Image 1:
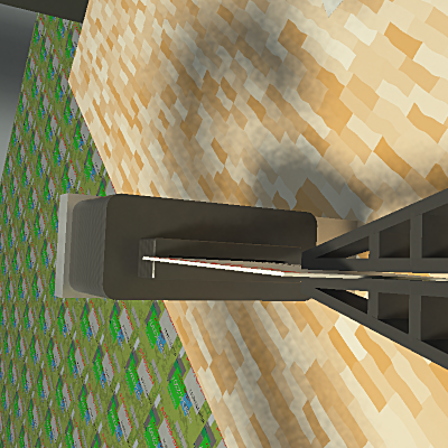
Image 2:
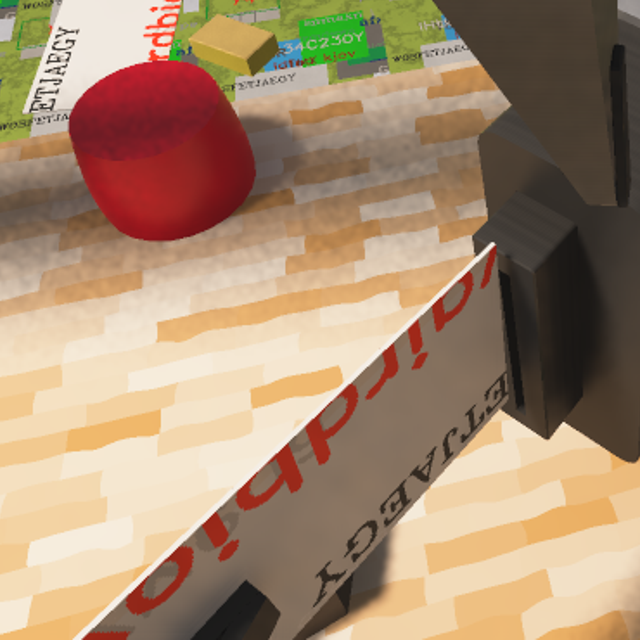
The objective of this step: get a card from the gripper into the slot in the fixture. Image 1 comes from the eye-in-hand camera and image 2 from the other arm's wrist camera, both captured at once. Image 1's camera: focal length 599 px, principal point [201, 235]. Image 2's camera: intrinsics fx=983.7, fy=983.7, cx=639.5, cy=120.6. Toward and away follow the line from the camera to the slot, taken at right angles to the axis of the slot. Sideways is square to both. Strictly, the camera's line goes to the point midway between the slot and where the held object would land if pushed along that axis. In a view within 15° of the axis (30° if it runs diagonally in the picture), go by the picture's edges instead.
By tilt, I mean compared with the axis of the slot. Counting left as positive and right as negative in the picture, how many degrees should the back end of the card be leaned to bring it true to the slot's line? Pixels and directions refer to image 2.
-2°
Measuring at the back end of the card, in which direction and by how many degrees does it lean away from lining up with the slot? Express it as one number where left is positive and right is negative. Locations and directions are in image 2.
+2°
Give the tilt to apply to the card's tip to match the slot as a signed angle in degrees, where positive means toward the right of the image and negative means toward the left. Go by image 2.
-2°
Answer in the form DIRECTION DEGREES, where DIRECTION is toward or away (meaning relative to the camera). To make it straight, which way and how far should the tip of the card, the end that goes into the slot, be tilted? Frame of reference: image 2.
toward 2
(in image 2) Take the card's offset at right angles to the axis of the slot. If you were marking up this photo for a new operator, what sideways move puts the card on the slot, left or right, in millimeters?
Right, 4.8 mm
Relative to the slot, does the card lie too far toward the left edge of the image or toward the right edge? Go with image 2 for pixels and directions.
It lies too far toward the left edge.
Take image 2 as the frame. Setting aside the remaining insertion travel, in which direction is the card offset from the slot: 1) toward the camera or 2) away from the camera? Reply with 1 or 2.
1
